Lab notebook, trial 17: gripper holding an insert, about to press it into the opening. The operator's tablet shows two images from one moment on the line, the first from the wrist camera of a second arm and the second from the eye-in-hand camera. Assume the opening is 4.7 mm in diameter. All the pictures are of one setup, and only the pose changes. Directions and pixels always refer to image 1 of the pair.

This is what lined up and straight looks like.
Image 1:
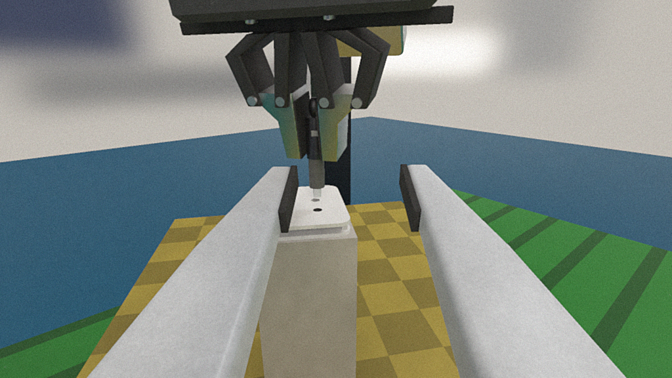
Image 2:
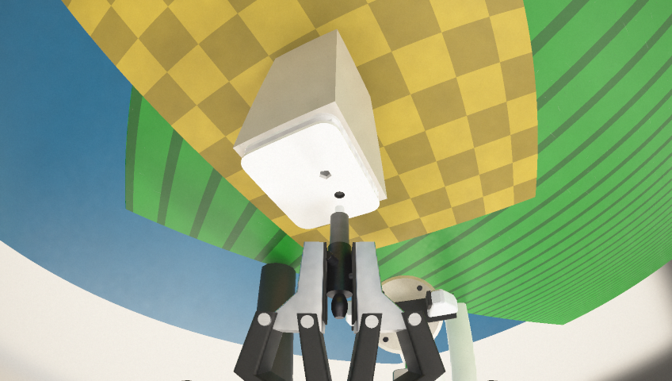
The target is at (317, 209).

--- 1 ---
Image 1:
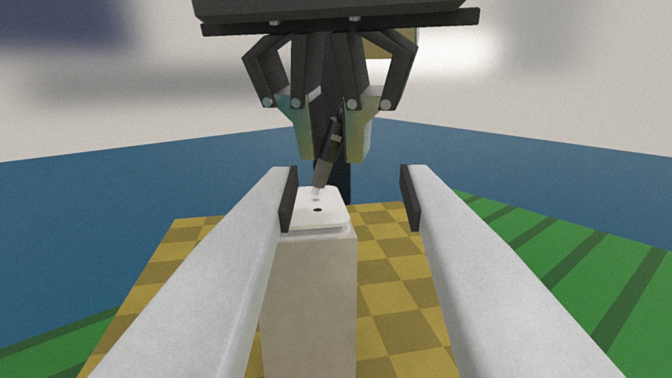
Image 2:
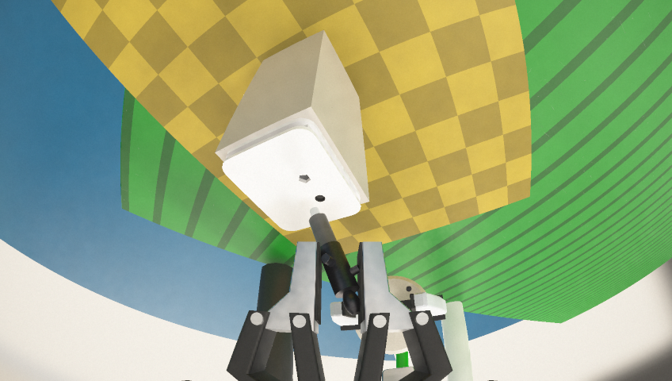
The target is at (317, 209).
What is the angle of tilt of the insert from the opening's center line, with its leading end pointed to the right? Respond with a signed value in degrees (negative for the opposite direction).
-19
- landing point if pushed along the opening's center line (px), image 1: (315, 208)
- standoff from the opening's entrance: 8.8 mm

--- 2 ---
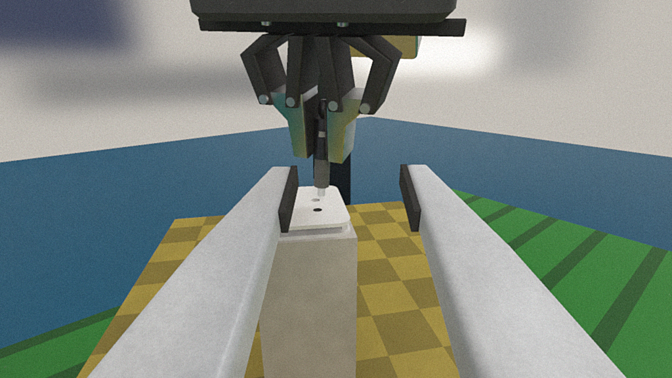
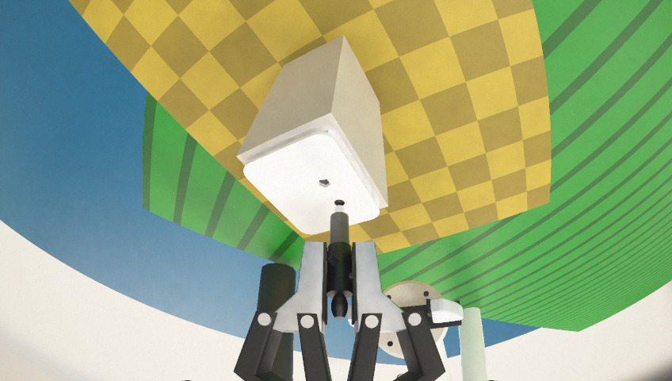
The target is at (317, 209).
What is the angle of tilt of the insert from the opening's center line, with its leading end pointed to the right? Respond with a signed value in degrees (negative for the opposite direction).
-3
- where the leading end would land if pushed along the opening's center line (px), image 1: (321, 206)
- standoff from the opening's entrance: 7.1 mm

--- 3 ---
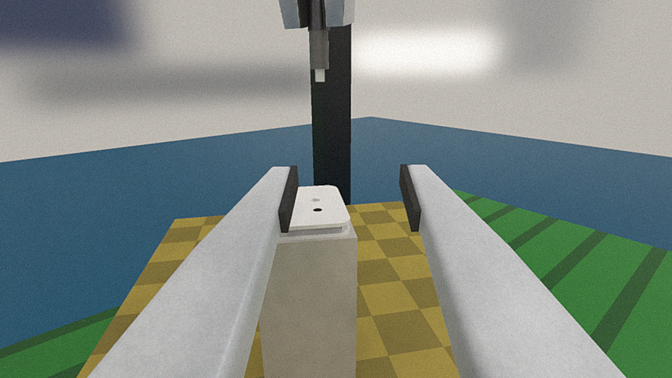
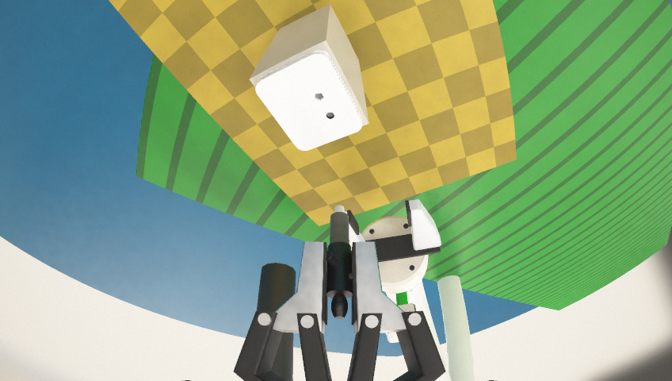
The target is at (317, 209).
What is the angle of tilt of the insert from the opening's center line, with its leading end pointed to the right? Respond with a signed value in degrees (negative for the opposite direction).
0
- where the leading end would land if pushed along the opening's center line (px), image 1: (323, 215)
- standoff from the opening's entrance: 68.7 mm
